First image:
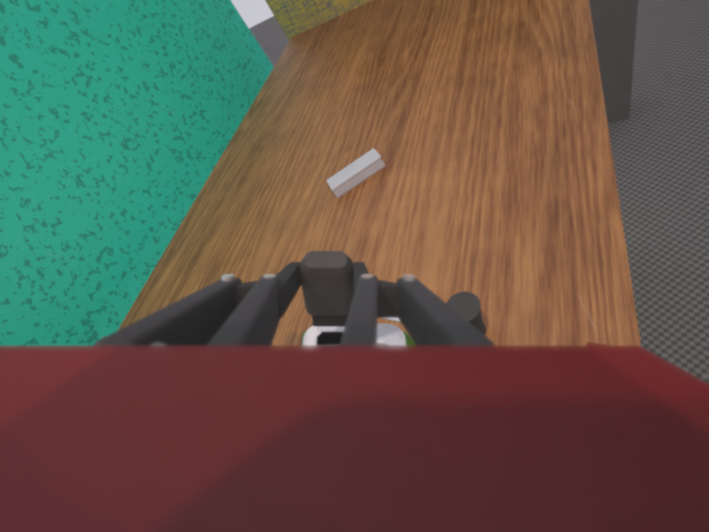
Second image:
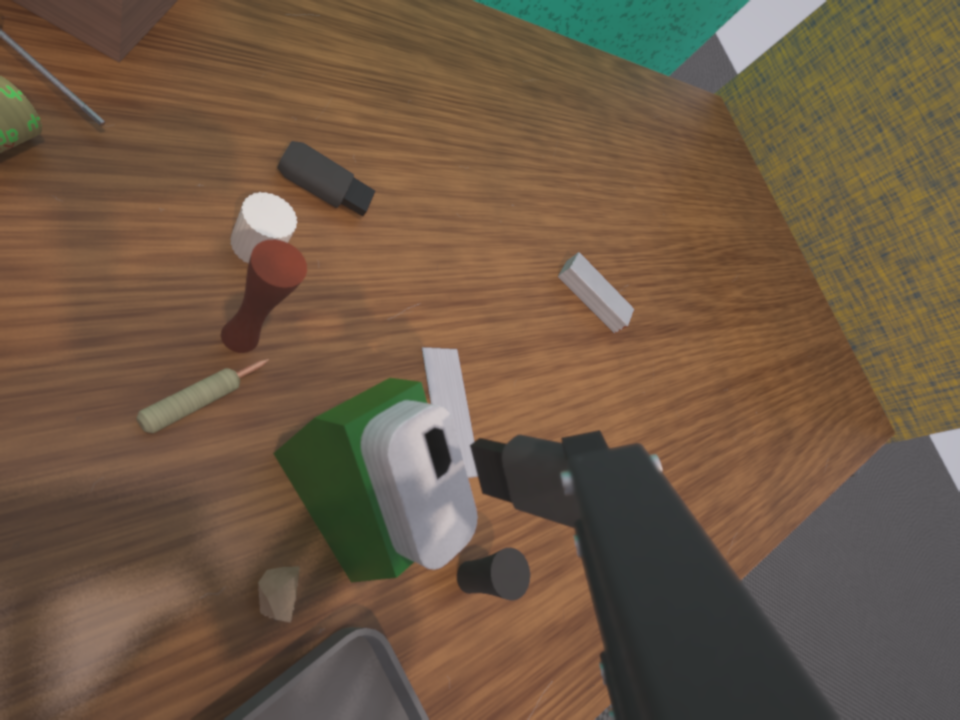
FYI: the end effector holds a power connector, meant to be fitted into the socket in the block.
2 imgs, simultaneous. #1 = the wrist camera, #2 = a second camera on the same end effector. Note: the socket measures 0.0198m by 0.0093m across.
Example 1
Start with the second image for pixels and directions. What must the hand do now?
It's lined up and straight, so push it straight in.
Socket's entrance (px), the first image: (333, 338)
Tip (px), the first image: (331, 320)
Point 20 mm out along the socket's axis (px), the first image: (331, 322)
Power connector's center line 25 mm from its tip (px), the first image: (329, 295)
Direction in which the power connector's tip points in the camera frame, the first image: [0.00, 0.61, 0.79]
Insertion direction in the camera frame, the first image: [0.00, 0.61, 0.79]
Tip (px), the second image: (483, 463)
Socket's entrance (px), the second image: (439, 451)
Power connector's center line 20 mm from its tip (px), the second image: (529, 475)
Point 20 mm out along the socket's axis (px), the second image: (477, 461)
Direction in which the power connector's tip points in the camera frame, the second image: [-0.73, -0.06, 0.68]
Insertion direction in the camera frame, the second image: [-0.73, -0.06, 0.68]
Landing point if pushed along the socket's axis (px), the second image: (438, 451)
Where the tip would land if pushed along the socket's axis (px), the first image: (333, 338)
